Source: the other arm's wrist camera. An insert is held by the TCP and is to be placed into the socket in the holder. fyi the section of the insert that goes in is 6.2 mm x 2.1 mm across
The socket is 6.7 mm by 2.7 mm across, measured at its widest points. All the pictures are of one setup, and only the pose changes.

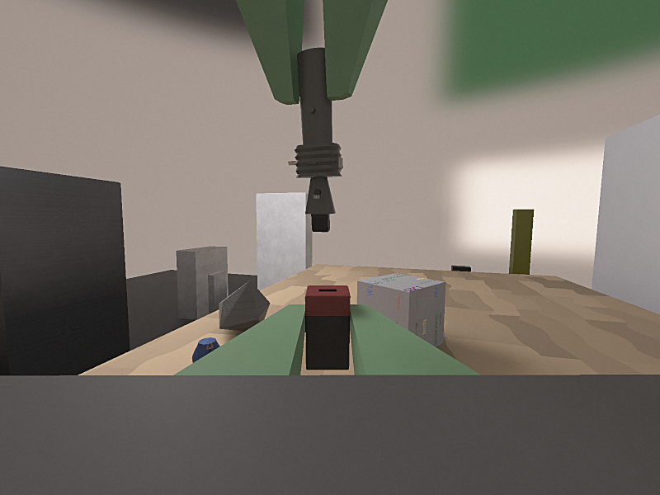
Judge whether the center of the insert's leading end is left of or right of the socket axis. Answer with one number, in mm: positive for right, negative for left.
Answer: -2.4

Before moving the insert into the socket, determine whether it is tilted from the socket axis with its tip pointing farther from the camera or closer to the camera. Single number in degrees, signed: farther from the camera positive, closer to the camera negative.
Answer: 0.0

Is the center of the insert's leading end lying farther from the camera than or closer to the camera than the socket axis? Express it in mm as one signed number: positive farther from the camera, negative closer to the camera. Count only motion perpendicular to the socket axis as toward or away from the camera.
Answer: -0.2
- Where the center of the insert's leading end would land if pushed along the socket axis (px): [321, 290]

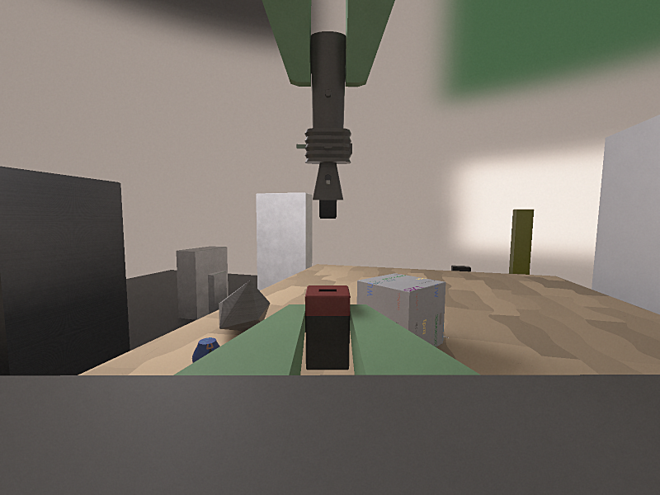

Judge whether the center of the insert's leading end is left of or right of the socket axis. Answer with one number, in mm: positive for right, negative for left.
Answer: 0.0

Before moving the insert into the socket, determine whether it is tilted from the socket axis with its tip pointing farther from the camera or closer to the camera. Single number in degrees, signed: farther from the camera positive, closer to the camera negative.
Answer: 0.0

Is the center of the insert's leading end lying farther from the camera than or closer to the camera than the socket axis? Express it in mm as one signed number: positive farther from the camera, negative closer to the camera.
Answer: 0.0
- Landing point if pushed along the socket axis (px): [327, 290]

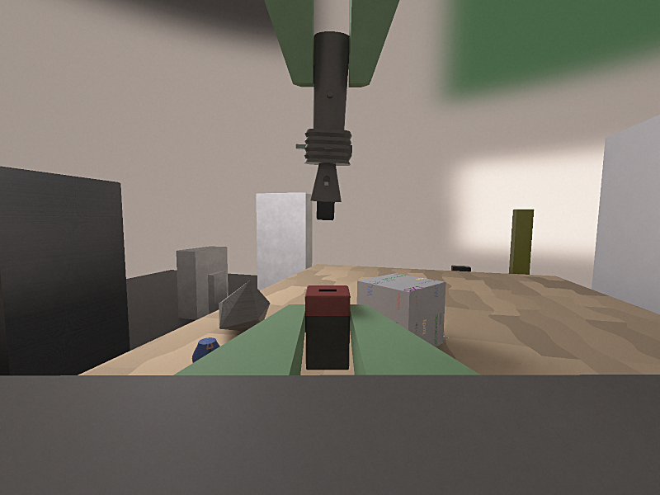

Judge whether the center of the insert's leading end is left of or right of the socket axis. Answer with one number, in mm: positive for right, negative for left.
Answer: -1.0

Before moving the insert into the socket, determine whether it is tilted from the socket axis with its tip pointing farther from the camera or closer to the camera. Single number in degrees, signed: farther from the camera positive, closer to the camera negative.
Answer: 0.1

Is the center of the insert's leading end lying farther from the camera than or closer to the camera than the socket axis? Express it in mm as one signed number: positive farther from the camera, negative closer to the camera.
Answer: -1.0
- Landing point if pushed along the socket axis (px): [325, 291]

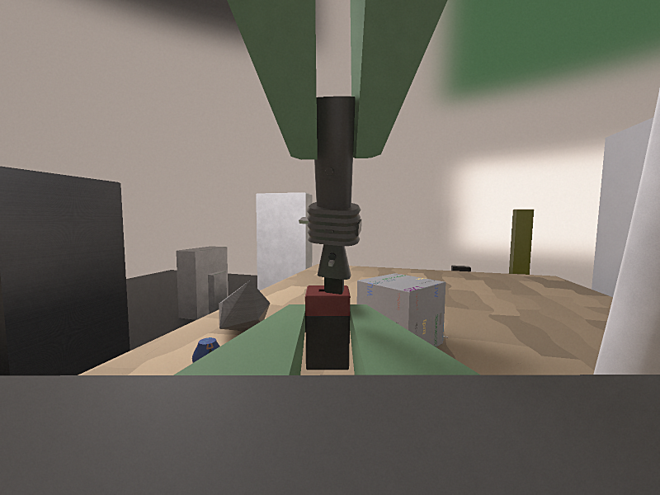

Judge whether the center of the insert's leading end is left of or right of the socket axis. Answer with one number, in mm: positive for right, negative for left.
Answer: 2.3

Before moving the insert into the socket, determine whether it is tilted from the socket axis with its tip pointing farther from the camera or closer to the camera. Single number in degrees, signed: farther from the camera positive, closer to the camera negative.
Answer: 11.9

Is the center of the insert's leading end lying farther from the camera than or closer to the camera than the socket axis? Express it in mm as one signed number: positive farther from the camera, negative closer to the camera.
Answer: -11.2
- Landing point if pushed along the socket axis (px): [334, 301]

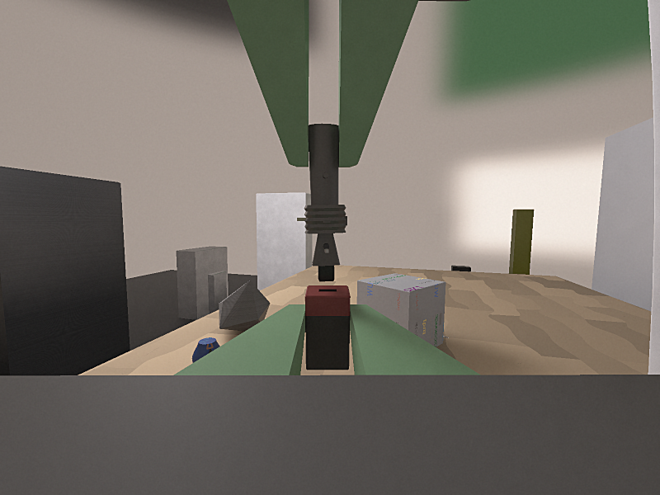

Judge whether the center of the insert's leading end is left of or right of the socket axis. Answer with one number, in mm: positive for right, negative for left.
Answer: -0.5

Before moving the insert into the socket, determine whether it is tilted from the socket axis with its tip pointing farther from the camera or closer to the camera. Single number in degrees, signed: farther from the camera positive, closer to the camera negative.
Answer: -2.9

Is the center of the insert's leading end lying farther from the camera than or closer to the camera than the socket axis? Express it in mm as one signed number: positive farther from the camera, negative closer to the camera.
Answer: 5.4
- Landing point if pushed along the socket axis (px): [326, 285]

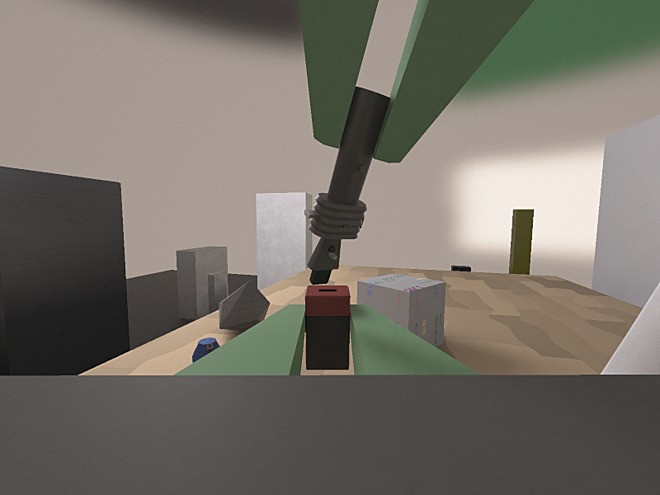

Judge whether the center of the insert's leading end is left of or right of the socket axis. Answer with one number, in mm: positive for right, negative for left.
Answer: -3.3

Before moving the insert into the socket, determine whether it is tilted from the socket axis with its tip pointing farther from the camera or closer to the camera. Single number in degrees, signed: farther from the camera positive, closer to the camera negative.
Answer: 14.8

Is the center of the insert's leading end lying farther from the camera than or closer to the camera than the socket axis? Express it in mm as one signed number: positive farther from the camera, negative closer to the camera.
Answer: -10.5
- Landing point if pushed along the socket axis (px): [318, 301]

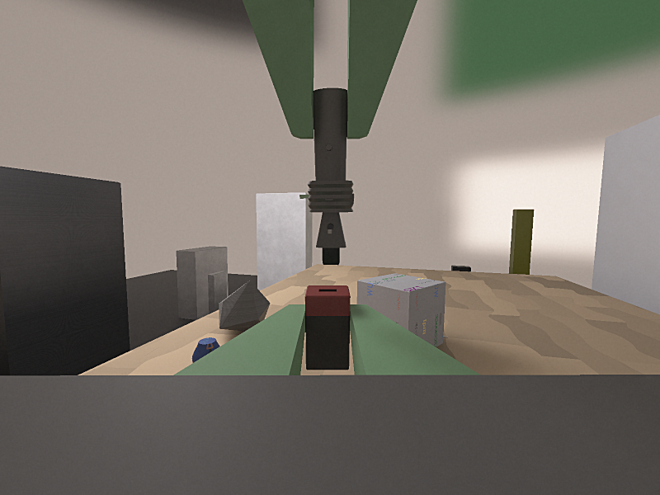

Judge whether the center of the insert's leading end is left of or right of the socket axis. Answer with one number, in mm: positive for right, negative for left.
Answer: 1.3

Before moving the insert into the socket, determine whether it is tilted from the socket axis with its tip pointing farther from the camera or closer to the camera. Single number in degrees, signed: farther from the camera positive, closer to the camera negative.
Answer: 0.0

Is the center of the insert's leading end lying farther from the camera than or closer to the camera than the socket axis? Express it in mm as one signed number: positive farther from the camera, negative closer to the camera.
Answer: -1.5
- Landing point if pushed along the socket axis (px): [331, 291]
